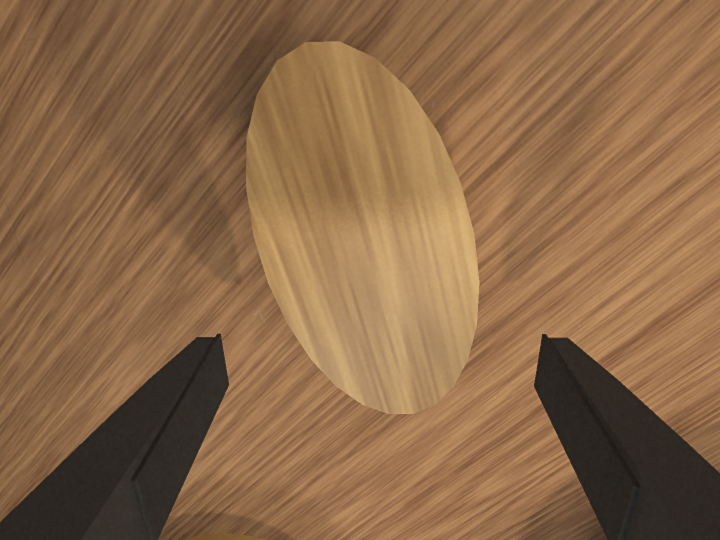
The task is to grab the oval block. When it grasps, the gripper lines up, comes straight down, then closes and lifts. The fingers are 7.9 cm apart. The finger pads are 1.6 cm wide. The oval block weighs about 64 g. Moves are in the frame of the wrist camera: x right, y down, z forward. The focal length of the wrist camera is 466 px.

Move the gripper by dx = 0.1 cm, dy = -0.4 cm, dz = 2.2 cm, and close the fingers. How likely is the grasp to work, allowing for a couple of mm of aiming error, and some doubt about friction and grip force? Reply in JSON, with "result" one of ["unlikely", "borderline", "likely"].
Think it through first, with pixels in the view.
Open fingertips: (248, 333) and (512, 333)
Their height above the table: 1.0 cm
Way in: clear.
The fingers overlap it by 1.9 cm from their tips.
Width at the pads: 4.2 cm
Once gripped, the pads press on it about 15° from head-on.
Weight: about 64 g
Center of mass: (368, 237), 3.2 cm horizontally from the middle of where it's gripped
The pads can hold that.
Answer: {"result": "likely"}

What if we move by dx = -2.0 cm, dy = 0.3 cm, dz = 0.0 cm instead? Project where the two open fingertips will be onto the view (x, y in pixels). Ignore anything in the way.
(148, 370) and (458, 371)

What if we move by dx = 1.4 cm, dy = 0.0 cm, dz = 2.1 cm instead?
(291, 346) and (556, 346)

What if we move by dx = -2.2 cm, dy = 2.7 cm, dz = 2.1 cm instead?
(173, 433) and (436, 436)

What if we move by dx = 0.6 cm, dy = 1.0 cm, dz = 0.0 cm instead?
(250, 399) and (563, 401)

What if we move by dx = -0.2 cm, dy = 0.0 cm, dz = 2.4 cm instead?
(240, 344) and (499, 345)

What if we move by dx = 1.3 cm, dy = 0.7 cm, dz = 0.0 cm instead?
(277, 388) and (590, 389)
